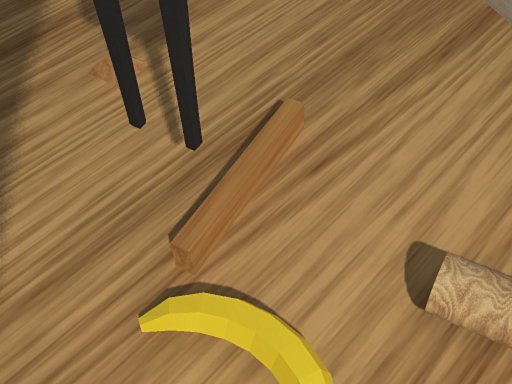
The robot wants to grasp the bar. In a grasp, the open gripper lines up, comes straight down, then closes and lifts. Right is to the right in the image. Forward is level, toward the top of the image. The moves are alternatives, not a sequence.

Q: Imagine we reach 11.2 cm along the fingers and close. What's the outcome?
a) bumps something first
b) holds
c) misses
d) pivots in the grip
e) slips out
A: b

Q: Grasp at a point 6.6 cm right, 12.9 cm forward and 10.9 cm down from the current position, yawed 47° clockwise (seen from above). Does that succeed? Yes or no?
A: No

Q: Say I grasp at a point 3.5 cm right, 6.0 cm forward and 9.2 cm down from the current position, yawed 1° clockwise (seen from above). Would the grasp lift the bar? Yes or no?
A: No

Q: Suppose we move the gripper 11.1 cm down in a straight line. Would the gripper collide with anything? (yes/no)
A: no

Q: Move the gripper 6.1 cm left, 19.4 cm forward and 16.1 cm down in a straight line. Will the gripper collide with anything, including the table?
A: Yes.

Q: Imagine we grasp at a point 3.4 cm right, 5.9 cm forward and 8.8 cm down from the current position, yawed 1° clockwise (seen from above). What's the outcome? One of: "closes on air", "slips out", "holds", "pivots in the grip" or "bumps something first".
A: closes on air

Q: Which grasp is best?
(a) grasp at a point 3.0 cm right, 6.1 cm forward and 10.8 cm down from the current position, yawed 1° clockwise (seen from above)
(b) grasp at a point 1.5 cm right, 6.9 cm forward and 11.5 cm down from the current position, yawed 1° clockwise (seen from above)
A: (a)

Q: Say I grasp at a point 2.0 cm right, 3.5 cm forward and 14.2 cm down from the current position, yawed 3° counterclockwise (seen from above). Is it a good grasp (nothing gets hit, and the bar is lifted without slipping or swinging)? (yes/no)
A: no
